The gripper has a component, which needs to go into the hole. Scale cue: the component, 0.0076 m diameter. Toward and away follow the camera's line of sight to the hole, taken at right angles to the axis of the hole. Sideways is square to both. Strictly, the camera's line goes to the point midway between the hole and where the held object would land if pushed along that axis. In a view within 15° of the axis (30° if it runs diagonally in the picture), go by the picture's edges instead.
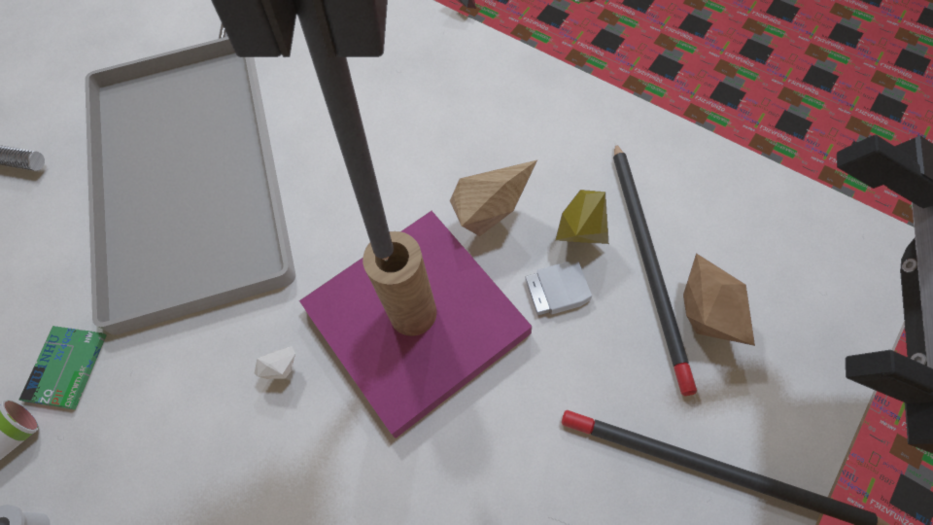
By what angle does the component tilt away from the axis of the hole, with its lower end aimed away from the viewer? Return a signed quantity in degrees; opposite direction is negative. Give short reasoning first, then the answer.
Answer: If it were straight, the component would be seen about 27° from end-on
It's seen about 26° from end-on
Its top leans 27 - 26 = 1° toward the viewer, so its lower end points away from the viewer
Answer: 1

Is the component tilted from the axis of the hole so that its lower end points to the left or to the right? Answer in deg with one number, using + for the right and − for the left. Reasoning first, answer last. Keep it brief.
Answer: Lower end at (386, 259)
50 mm back along its center line: (366, 191)
If it were straight, that would be at (358, 191)
The difference has a component of 7.6 px to the right
At about 3.25 px/mm, that's 7.6 / 3.25 = 2.3 mm
Its top leans asin(2.3 / 50) = 3° that way, so its lower end points to the left
Answer: -3

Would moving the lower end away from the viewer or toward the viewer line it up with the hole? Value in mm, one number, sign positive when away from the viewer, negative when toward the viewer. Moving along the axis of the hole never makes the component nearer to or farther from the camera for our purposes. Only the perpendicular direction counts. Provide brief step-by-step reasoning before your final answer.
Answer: Lower end at (386, 259), hole at (391, 257)
Gap along the axis ≈ 12.6 mm
Pushed straight in, it lands at (391, 273)
Its miss has a component of 14.9 px toward the viewer
Scale that way ≈ 2.21 px/mm
Offset = 14.9 / 2.21 = 6.7 mm
Answer: 6.7

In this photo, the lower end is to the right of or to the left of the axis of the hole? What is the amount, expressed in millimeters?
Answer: left, 2.5 mm

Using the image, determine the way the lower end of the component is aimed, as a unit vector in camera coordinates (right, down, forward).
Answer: [0.00, 0.42, 0.91]
